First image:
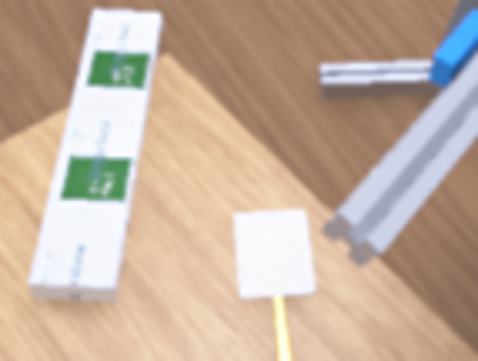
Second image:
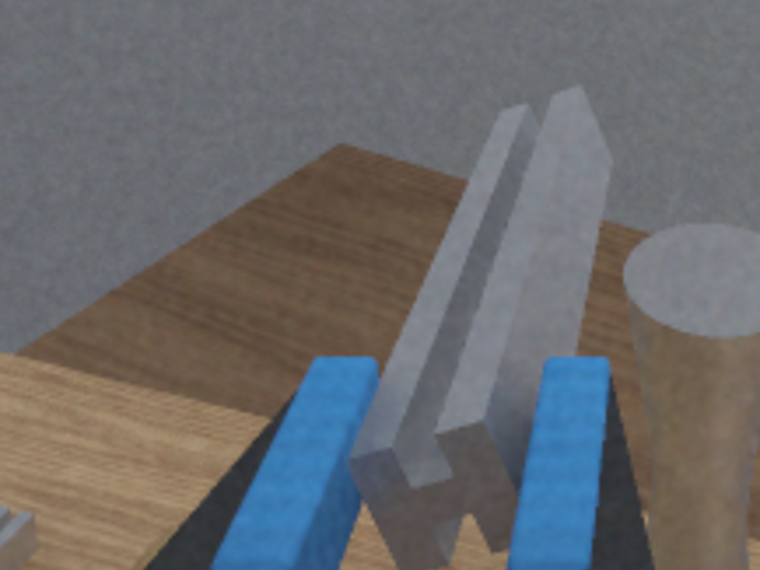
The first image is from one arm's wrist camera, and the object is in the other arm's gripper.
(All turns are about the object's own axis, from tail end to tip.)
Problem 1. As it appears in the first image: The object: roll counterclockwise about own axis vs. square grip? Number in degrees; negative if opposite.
-19.7
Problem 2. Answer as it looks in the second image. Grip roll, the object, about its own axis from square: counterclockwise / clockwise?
Counterclockwise
